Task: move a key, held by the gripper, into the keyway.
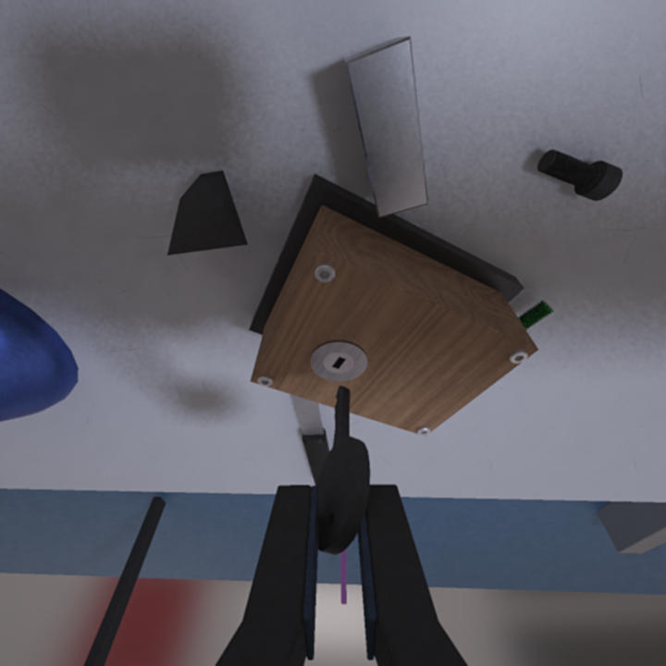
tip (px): (342, 387)
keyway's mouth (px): (338, 363)
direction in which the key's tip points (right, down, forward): [0.07, -0.58, 0.81]
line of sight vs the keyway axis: 47 deg
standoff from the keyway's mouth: 15 mm
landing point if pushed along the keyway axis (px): (342, 357)
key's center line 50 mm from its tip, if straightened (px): (343, 550)

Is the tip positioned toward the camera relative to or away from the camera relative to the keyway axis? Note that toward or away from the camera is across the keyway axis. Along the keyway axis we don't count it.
toward

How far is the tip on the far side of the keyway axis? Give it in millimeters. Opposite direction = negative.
-3

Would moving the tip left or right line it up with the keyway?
left

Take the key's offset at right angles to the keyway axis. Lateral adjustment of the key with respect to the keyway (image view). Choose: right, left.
Left

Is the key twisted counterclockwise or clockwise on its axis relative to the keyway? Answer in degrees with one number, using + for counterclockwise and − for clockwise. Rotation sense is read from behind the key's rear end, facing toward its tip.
1

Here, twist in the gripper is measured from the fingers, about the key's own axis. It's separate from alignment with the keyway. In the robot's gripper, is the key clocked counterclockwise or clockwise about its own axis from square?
clockwise

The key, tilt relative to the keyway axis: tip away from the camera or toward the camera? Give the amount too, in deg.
away, 6 deg

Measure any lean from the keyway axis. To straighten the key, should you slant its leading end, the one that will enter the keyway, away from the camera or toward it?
toward
